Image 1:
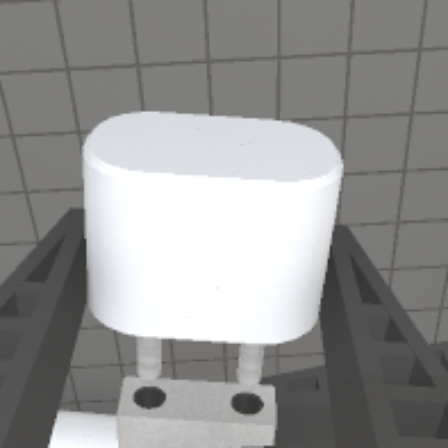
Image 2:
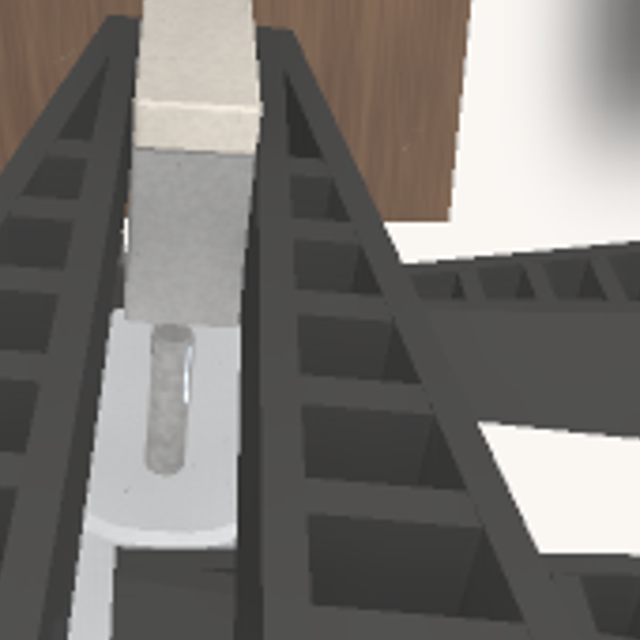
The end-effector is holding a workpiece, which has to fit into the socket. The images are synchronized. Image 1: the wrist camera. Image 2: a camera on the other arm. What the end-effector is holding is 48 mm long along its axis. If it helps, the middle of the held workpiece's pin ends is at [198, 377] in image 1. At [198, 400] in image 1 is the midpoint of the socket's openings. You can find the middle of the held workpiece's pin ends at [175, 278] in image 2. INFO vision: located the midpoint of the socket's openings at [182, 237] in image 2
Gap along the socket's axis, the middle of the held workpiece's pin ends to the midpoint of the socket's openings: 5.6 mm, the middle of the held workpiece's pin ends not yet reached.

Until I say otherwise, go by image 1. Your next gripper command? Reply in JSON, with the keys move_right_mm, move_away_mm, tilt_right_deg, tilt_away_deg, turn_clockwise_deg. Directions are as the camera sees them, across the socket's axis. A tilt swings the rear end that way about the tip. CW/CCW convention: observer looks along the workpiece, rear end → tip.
{"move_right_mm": 0.2, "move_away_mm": -0.4, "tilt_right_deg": 0, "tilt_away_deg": 0, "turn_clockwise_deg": 0}

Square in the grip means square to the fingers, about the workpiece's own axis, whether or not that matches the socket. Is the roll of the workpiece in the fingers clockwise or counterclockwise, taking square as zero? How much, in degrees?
0°
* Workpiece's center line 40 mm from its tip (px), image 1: [211, 190]
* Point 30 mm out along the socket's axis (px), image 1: [206, 271]
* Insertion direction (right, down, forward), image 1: [-0.06, 0.83, 0.55]
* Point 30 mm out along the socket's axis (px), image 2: [166, 448]
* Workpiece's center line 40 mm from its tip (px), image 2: [156, 541]
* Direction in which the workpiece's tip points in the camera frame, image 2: [0.06, -0.88, -0.47]
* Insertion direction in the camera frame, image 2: [0.06, -0.88, -0.47]
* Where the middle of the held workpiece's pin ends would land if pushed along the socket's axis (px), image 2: [178, 236]
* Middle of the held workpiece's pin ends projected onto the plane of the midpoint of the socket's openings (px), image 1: [197, 398]
